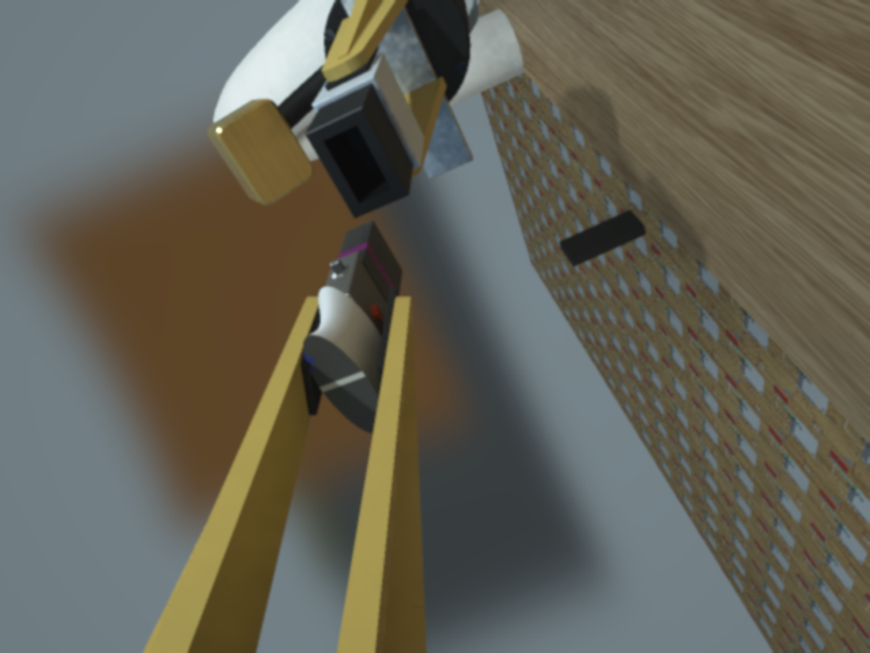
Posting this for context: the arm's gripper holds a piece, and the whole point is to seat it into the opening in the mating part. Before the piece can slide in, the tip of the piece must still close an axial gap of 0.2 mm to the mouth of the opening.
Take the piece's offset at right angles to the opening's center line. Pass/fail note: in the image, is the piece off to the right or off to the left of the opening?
Off to the right
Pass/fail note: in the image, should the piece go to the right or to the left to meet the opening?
To the left
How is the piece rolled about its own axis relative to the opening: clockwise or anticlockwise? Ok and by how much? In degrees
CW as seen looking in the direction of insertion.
anticlockwise, 1°
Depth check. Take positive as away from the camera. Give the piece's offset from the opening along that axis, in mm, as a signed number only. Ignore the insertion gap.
+21.8
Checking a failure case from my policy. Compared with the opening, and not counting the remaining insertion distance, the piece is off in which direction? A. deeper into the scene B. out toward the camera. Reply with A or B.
A
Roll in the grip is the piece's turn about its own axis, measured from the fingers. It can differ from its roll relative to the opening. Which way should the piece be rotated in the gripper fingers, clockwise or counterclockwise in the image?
Clockwise
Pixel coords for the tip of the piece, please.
(375, 250)
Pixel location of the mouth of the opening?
(358, 165)
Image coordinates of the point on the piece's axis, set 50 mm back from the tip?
(350, 365)
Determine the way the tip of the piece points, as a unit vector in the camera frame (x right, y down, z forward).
[0.01, -0.57, 0.82]
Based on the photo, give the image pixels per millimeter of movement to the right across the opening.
4.1
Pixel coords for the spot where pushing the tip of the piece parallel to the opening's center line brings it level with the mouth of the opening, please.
(375, 249)
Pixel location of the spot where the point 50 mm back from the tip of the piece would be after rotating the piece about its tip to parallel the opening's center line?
(350, 365)
